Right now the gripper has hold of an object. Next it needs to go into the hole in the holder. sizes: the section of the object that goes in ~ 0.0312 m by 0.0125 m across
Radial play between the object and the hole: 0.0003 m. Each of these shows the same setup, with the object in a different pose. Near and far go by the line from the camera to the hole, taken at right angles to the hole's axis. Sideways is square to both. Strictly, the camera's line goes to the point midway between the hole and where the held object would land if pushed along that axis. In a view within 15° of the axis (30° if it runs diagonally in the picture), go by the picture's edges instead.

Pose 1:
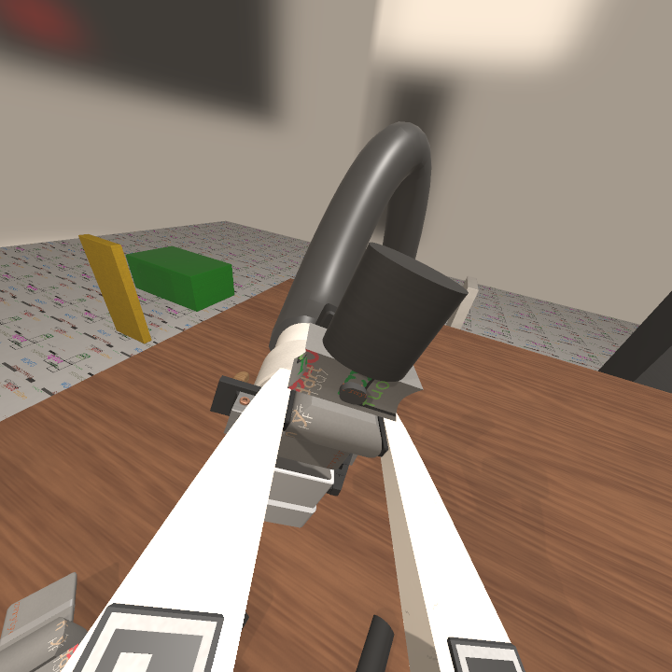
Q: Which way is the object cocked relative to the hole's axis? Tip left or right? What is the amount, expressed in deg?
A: 0.0 deg
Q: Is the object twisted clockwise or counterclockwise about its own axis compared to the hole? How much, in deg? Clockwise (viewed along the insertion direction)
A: 0.0 deg
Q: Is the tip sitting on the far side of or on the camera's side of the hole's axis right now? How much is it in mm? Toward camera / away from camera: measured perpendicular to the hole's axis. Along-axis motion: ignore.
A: 0 mm
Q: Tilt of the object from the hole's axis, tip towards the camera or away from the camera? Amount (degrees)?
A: 0.0 deg
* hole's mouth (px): (300, 459)
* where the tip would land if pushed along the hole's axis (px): (300, 459)

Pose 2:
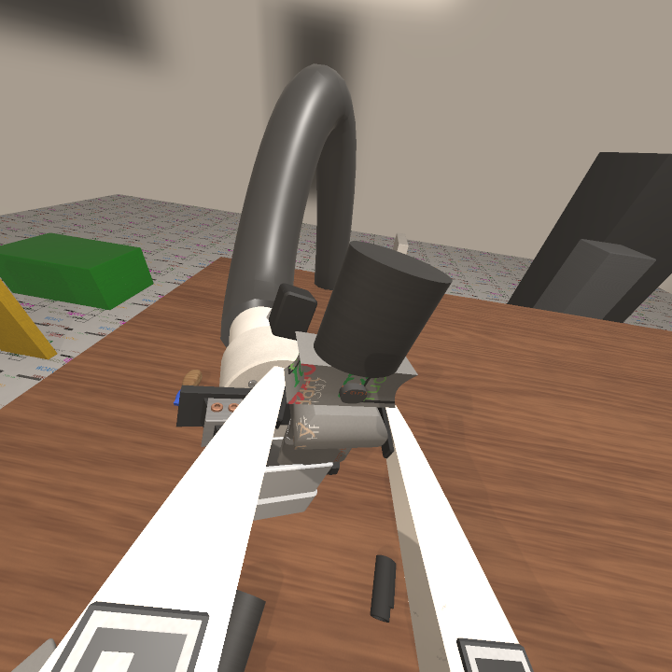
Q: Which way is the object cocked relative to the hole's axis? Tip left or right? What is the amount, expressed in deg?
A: right, 2.2 deg
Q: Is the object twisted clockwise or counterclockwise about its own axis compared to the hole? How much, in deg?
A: clockwise, 3.2 deg
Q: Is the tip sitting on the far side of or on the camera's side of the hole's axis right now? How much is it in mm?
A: far side, 3 mm
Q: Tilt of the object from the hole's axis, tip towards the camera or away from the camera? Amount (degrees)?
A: away, 1.2 deg
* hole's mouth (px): (295, 451)
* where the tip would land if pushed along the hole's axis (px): (308, 453)

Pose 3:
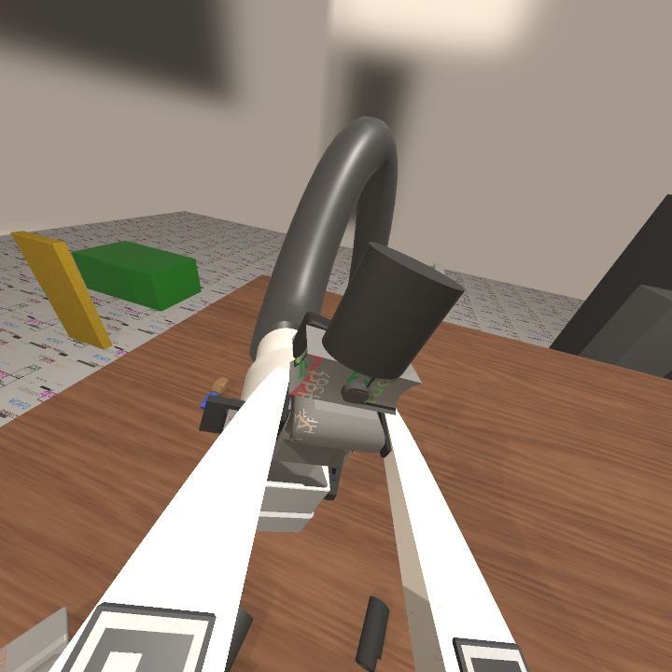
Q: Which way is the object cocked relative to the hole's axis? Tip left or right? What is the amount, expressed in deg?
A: left, 0.2 deg
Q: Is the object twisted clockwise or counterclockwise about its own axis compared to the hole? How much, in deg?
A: counterclockwise, 0.7 deg
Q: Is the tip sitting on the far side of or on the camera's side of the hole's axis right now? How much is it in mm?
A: camera's side, 2 mm
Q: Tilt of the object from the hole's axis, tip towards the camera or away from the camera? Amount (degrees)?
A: towards, 0.3 deg
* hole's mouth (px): (297, 471)
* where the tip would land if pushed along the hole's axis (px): (292, 472)

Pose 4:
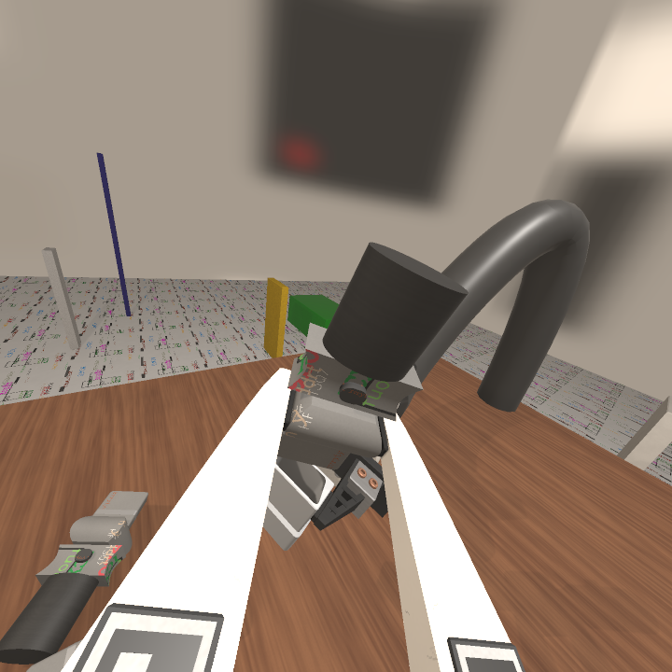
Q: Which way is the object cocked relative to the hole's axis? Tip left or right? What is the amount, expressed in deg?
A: 0.0 deg
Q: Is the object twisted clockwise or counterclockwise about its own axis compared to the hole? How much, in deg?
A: counterclockwise, 33.2 deg
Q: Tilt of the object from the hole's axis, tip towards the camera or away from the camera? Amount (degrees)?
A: 0.0 deg
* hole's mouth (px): (299, 469)
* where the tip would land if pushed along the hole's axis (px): (295, 467)

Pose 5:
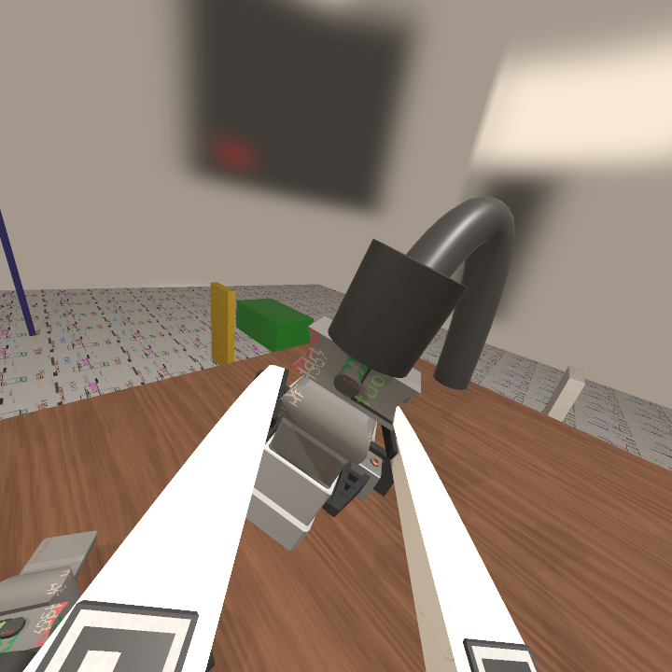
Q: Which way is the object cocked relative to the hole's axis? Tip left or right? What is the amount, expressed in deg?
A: right, 0.2 deg
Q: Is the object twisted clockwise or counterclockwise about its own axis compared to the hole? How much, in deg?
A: 0.0 deg
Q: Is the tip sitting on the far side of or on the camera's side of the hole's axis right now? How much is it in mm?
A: 0 mm
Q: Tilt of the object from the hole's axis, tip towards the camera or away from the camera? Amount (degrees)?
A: towards, 0.2 deg
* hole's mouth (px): (304, 457)
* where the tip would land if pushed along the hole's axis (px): (304, 457)

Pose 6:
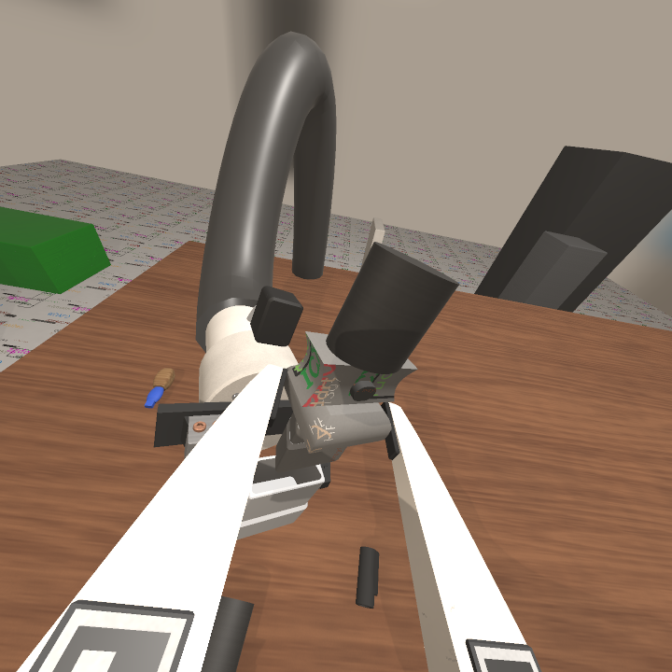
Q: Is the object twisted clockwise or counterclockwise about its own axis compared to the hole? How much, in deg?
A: counterclockwise, 2.3 deg
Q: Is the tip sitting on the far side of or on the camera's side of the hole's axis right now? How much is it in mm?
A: far side, 6 mm
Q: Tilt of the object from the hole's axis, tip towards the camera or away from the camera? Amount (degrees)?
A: towards, 5.0 deg
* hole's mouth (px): (286, 470)
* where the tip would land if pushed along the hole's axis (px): (298, 463)

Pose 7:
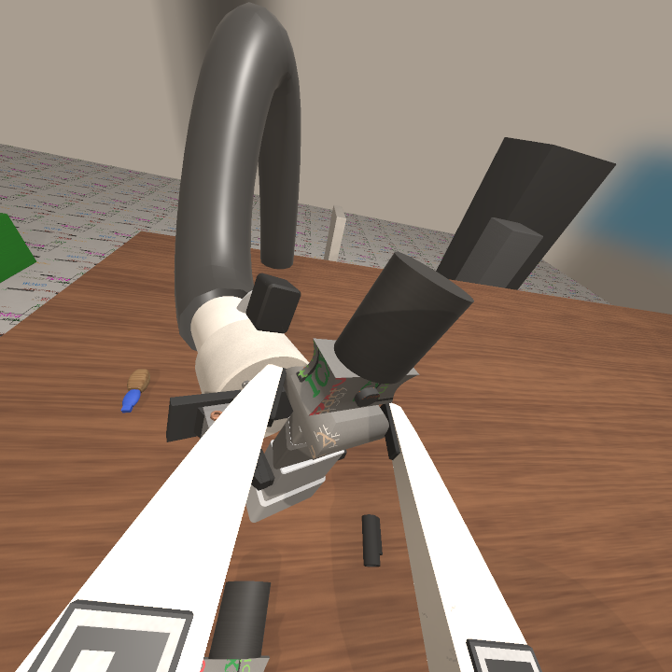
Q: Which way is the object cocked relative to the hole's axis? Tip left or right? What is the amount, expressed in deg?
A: left, 3.3 deg
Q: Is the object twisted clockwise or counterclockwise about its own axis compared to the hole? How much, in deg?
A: clockwise, 1.2 deg
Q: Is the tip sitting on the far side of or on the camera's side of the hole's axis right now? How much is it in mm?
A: camera's side, 5 mm
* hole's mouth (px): (309, 446)
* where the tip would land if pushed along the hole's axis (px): (299, 449)

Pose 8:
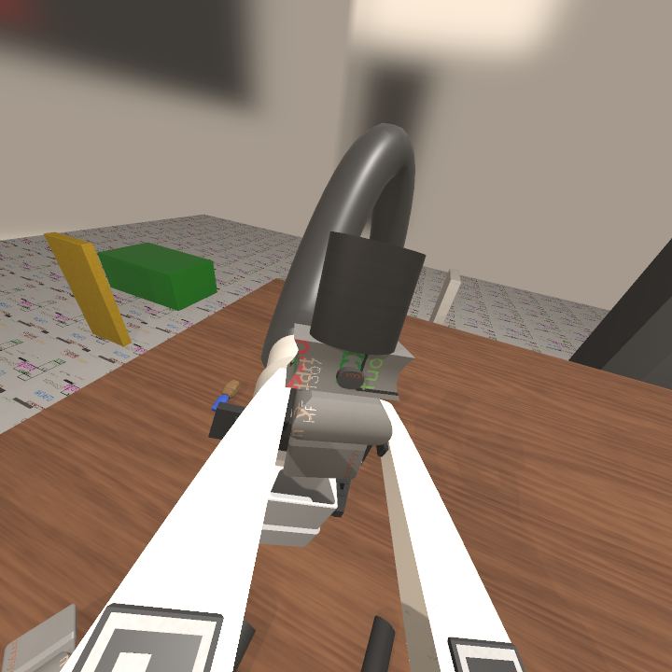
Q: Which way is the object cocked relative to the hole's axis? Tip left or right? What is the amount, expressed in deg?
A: right, 15.2 deg
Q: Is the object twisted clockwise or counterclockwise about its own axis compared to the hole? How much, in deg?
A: counterclockwise, 0.3 deg
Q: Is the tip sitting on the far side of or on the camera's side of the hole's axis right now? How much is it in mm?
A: camera's side, 2 mm
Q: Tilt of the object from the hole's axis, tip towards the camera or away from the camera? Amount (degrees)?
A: towards, 6.4 deg
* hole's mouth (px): (304, 486)
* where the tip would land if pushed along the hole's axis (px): (301, 490)
